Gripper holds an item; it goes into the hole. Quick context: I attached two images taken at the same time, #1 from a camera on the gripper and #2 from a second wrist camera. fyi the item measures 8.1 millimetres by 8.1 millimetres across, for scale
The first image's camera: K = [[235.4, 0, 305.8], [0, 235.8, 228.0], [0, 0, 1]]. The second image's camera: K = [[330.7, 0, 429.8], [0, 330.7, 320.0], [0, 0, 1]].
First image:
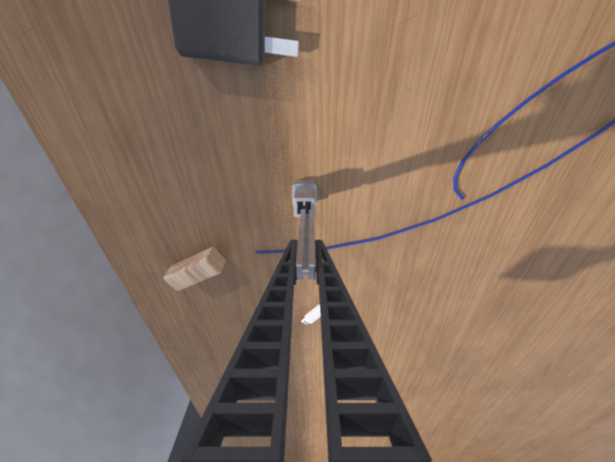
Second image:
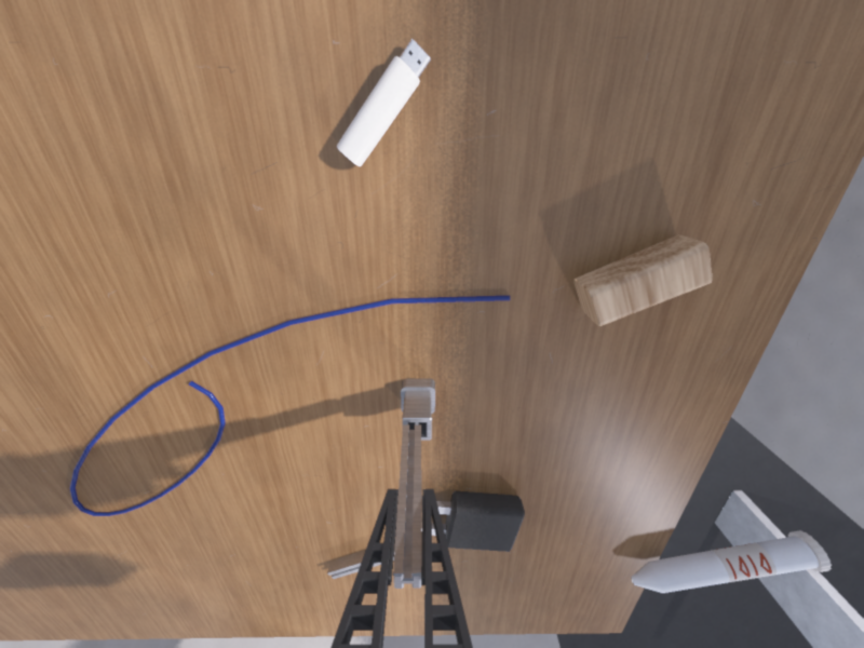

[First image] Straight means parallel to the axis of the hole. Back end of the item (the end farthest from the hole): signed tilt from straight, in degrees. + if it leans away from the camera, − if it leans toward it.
-3°
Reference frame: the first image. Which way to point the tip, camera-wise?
Toward the camera.
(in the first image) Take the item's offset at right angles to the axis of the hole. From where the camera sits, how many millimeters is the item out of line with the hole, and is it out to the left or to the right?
2.0 mm, to the right
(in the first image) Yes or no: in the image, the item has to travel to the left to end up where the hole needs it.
Yes
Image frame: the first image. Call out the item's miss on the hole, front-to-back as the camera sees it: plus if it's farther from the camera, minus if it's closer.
+3.0 mm
